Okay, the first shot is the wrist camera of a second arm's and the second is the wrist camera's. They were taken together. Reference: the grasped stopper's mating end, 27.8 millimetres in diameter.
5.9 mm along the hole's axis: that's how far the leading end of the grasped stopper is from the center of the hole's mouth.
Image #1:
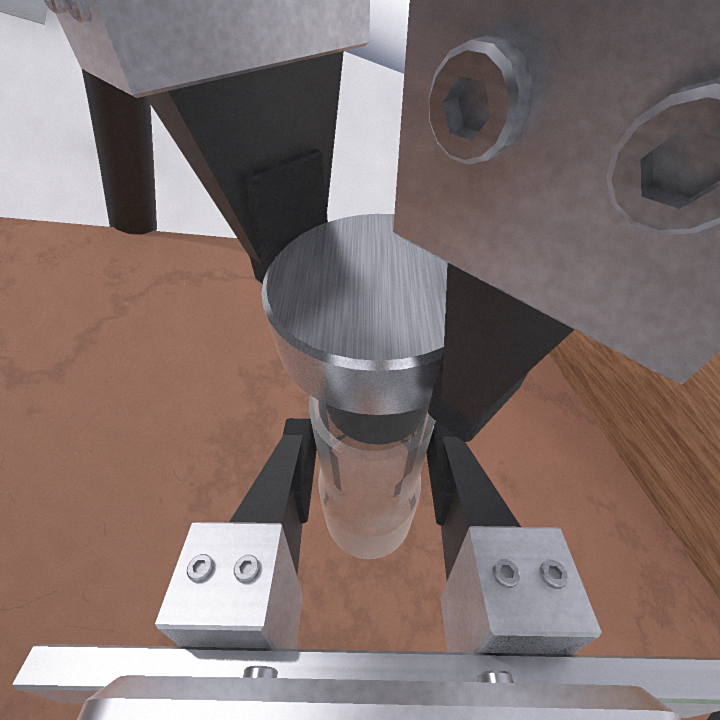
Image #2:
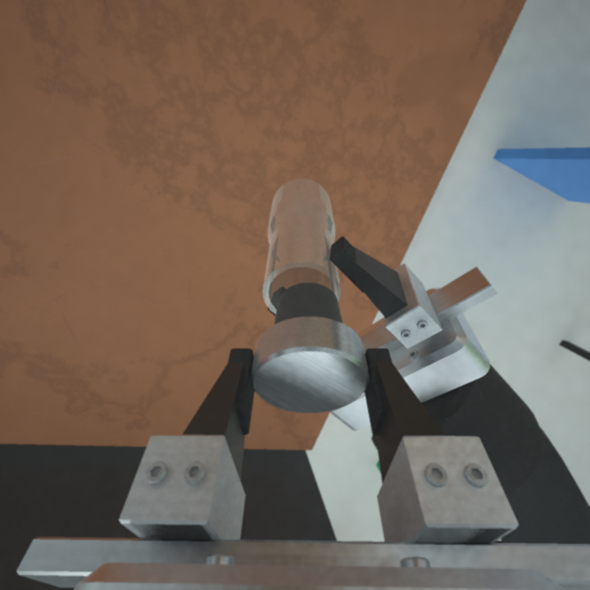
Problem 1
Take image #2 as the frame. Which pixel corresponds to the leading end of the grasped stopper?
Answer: (307, 305)
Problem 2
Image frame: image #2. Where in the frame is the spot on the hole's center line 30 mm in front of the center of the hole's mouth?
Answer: (301, 347)
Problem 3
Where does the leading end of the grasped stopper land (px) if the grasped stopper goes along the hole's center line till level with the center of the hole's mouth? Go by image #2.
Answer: (307, 296)
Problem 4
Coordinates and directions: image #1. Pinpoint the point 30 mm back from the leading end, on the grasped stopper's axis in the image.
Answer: (377, 308)
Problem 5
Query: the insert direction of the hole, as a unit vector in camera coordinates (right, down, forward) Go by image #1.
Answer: [0.00, 0.64, 0.77]
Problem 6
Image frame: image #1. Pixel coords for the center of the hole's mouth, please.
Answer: (372, 400)
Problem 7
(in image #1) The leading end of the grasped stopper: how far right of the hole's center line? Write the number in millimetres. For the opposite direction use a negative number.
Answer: +1.1
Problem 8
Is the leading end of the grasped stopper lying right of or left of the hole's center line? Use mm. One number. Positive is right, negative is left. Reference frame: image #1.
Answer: +1.1
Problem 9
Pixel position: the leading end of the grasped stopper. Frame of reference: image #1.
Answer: (377, 396)
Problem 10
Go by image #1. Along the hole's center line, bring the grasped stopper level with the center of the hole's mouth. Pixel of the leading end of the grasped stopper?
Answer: (376, 409)
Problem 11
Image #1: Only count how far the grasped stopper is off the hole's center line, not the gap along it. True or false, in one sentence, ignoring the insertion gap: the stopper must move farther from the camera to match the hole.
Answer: True, it must move farther from the camera.
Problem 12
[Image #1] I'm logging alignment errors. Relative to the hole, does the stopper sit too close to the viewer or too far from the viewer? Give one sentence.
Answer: It sits too close to the viewer.
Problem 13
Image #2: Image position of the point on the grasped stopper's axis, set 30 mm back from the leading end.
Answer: (309, 365)
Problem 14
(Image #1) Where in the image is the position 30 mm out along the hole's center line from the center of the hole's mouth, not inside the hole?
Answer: (376, 318)
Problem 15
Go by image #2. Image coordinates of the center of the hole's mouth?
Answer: (301, 294)
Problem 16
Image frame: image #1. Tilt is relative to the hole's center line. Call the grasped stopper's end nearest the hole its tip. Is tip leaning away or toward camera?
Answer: away
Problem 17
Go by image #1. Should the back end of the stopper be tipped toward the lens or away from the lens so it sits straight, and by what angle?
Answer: Away from the lens, 2°
